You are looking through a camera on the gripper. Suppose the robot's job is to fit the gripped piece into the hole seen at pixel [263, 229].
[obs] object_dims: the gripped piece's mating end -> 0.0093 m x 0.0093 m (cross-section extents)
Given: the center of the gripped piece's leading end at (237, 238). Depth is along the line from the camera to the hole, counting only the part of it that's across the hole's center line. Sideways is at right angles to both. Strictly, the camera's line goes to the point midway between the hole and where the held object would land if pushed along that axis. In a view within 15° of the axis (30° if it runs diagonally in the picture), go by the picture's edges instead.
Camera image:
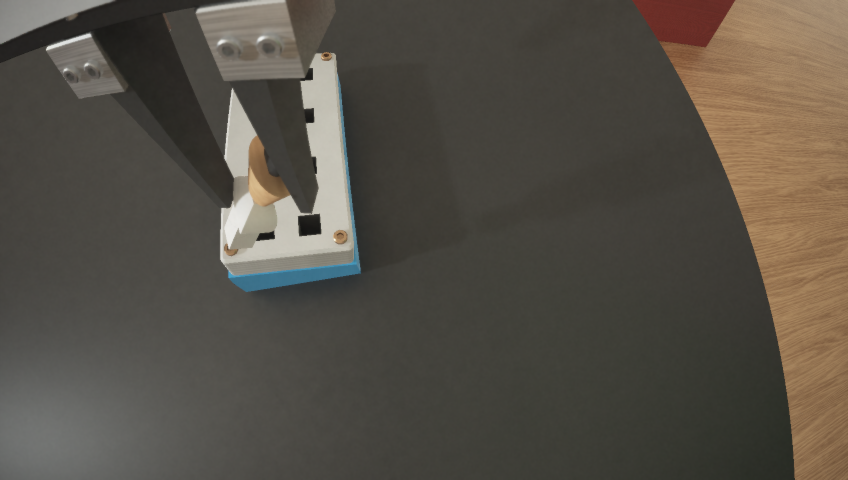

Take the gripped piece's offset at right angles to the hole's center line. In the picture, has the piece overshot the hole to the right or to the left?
It has overshot to the left.

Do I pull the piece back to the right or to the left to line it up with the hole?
right

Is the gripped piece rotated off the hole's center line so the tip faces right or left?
left

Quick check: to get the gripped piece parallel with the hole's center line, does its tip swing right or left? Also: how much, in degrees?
right, 29 deg

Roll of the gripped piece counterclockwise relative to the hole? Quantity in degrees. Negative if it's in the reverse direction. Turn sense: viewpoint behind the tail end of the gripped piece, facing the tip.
12

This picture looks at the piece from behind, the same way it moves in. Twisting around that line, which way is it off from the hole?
Counterclockwise.

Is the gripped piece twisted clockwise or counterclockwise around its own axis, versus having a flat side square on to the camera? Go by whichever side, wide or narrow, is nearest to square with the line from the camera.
counterclockwise

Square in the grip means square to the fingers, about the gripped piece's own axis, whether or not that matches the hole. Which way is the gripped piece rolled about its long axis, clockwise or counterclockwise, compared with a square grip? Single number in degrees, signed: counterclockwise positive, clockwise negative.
35

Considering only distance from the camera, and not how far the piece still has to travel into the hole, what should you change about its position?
Move it farther from the camera

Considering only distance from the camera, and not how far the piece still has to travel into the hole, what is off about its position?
It is too close to the camera
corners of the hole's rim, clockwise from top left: (252, 220), (274, 218), (274, 239), (252, 241)
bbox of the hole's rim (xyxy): [252, 218, 274, 241]
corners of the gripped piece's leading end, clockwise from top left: (224, 229), (246, 227), (251, 247), (229, 249)
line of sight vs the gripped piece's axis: 35 deg
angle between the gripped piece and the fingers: 36 deg
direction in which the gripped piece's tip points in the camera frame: [-0.57, 0.51, 0.64]
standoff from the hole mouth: 19.9 mm
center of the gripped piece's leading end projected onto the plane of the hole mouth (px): (249, 257)
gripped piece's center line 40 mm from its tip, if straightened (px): (206, 182)
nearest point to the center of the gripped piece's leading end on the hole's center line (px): (253, 208)
